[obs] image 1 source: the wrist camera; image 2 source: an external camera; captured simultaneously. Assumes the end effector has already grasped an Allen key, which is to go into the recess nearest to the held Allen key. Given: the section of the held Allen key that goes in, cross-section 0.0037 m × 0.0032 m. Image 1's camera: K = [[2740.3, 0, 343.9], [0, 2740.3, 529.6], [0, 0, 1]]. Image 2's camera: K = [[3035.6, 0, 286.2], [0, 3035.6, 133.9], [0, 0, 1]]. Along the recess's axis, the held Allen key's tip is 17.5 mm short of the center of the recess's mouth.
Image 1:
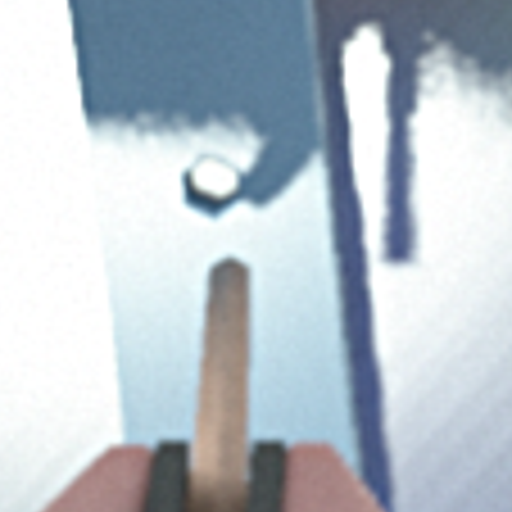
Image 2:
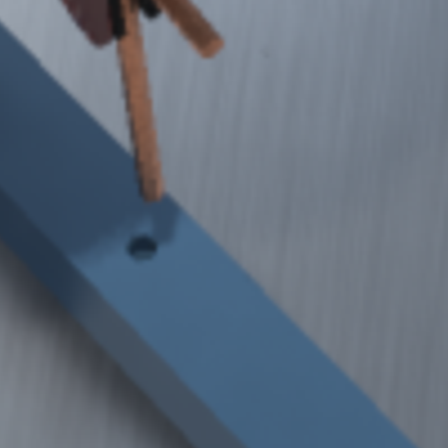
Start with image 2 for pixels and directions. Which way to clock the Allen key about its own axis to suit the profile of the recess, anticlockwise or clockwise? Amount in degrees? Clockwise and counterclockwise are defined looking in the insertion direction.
Anticlockwise, 5.3°
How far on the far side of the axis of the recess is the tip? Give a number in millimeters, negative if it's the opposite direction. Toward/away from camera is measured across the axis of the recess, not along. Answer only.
-1.6
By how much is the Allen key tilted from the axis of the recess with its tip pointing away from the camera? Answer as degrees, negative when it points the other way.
-0.4
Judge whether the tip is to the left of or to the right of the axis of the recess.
Right
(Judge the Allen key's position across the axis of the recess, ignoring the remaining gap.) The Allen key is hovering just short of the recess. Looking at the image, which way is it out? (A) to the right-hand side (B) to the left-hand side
A
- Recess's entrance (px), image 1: (211, 187)
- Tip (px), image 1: (230, 277)
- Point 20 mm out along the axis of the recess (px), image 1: (199, 251)
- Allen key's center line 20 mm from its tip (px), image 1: (226, 356)
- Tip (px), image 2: (152, 194)
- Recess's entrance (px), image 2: (142, 247)
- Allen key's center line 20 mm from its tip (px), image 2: (141, 120)
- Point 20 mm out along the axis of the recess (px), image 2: (128, 179)
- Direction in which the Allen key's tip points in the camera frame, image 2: [0.04, 0.53, 0.84]
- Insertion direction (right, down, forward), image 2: [0.06, 0.52, 0.85]
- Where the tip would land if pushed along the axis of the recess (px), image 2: (163, 252)
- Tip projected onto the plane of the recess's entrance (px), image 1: (237, 220)
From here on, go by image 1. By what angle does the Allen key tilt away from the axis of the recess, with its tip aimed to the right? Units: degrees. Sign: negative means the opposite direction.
-1.2
